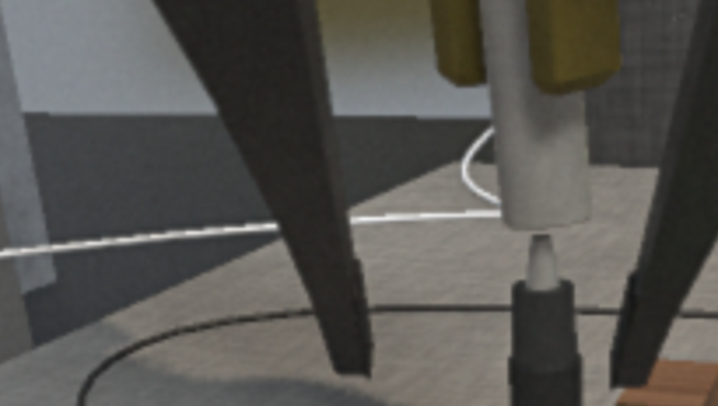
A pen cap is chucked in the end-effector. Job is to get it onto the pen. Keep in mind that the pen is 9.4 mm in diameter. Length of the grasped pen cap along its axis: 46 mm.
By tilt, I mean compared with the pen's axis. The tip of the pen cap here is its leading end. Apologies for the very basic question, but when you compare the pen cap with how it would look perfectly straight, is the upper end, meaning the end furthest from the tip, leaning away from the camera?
Yes
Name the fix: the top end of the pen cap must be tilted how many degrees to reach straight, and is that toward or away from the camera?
3.5 degrees toward the camera
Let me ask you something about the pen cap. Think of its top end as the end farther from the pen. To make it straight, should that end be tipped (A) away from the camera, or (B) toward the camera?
B
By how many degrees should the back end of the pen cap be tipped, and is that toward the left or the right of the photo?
3.2°, toward the right.
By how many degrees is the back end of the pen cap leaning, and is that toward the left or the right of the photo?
3.2°, toward the left.
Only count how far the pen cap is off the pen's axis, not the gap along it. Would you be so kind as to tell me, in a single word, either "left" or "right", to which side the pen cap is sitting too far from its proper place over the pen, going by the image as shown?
right
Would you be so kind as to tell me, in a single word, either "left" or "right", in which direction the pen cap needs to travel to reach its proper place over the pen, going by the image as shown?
left
